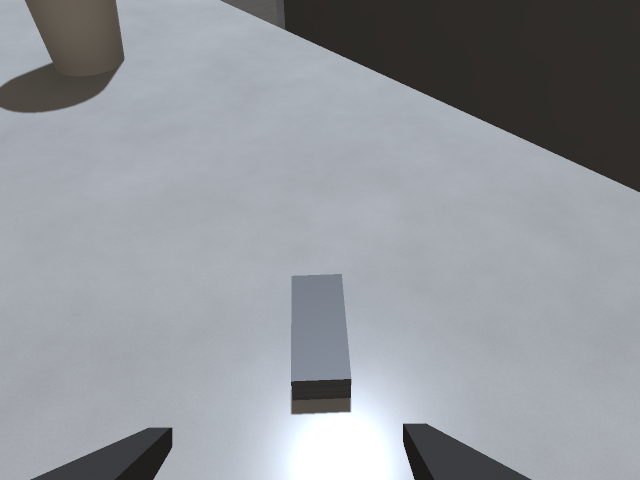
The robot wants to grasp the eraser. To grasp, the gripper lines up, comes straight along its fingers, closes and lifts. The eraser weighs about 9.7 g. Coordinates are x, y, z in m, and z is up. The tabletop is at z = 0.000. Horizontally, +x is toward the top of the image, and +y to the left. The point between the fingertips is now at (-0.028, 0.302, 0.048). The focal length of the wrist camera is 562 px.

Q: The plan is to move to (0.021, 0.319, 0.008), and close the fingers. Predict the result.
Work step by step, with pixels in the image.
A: Open fingertips: (174, 372) and (331, 369)
Their height above the table: 0.008 m
Way in: a finger hits the eraser at (331, 379).
Answer: A finger hits the eraser on the way in.

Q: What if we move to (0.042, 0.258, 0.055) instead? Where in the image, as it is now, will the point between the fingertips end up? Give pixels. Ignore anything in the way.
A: (427, 228)
